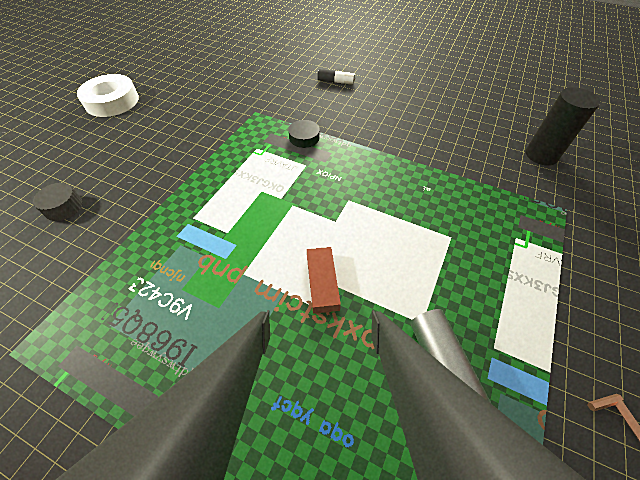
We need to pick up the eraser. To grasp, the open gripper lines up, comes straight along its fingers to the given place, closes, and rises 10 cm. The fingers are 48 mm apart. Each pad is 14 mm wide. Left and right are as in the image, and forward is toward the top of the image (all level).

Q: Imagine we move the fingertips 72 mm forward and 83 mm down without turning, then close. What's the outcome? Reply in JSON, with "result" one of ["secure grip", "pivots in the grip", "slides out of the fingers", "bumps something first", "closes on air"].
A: {"result": "closes on air"}
